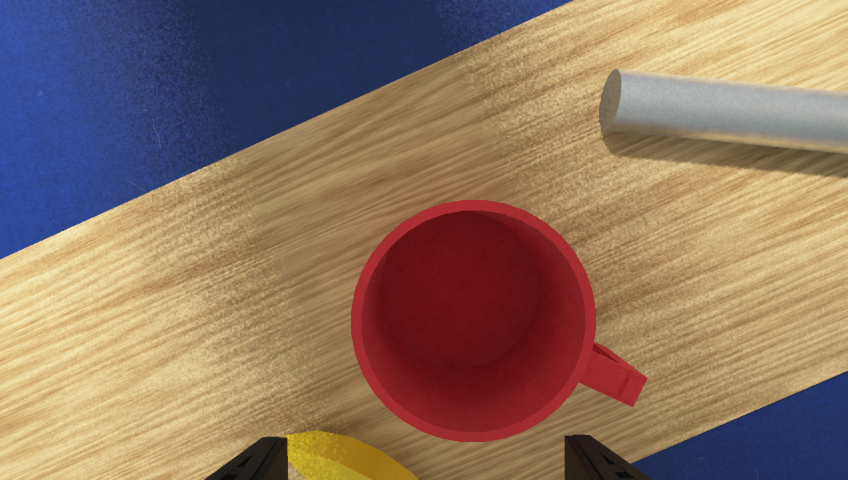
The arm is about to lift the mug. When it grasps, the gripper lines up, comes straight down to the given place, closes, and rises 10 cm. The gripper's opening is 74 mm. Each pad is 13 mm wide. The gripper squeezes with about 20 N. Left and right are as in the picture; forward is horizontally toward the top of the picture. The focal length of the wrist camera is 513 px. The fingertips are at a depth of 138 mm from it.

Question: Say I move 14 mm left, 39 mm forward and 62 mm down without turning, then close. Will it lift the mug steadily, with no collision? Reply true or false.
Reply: true

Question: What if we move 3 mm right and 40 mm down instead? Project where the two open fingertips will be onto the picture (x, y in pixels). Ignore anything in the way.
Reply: (327, 404) and (541, 402)

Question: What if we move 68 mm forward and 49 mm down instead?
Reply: (321, 207) and (529, 206)

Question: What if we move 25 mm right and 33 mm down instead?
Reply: (388, 412) and (610, 410)

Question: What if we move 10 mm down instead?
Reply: (297, 443) and (554, 442)
